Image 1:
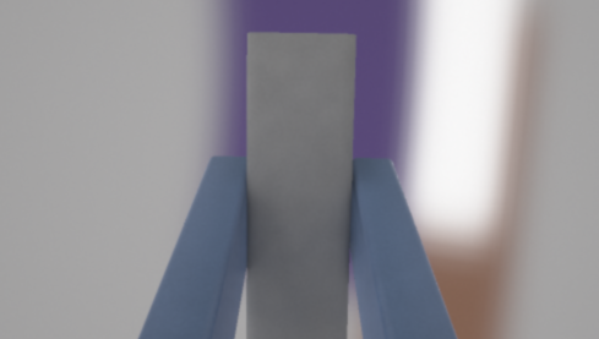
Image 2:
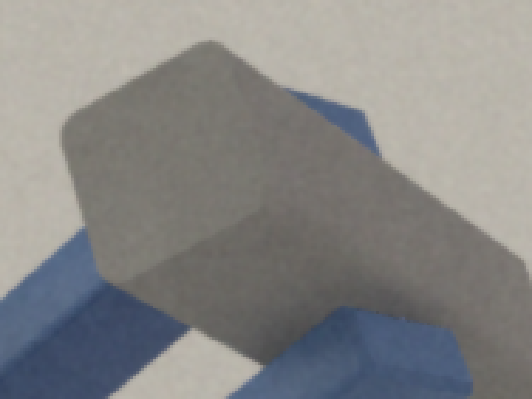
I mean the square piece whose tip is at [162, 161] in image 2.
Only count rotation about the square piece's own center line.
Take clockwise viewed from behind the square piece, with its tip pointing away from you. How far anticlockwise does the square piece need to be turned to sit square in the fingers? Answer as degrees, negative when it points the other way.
-3
